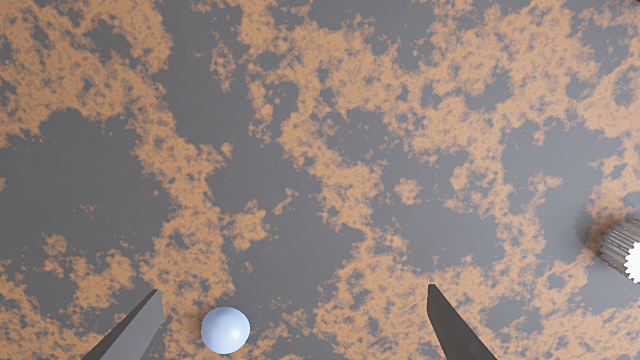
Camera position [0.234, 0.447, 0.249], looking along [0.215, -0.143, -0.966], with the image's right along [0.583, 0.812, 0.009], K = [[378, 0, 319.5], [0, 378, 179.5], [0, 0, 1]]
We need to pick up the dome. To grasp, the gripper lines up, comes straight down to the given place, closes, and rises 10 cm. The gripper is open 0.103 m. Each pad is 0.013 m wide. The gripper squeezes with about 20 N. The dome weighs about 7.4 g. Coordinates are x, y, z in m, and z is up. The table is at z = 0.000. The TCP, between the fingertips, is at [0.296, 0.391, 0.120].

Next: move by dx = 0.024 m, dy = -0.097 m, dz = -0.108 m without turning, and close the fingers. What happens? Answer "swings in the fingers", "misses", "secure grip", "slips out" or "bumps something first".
misses
